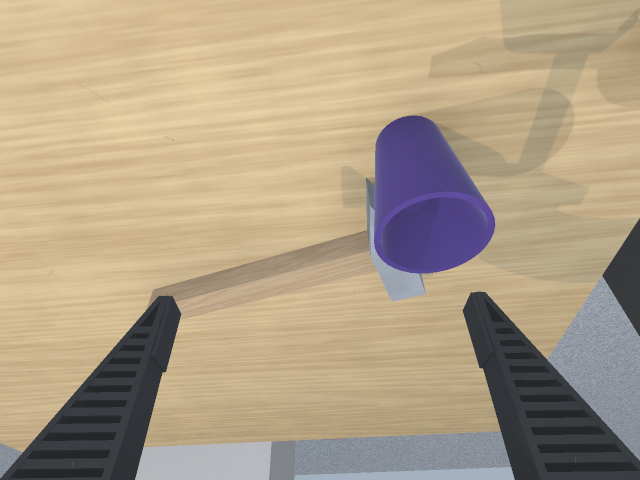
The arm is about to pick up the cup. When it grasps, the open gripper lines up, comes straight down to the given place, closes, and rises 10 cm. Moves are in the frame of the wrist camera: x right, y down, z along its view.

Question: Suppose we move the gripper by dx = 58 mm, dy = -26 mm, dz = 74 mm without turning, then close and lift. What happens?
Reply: It's held firmly, and lifts cleanly.
